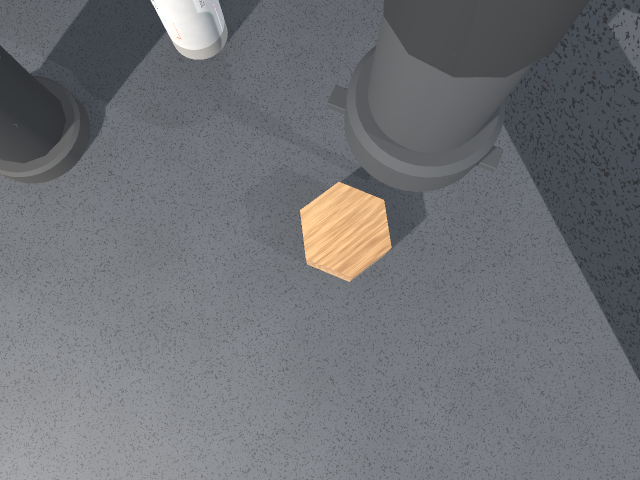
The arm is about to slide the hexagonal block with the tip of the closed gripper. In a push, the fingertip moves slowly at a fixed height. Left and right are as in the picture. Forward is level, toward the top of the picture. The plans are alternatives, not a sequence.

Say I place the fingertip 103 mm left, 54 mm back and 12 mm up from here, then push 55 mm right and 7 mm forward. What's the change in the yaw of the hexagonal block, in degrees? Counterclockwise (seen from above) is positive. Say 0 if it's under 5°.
0

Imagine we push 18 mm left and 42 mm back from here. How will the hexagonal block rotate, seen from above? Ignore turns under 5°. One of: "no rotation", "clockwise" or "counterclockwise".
clockwise

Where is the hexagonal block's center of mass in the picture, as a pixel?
[344, 233]
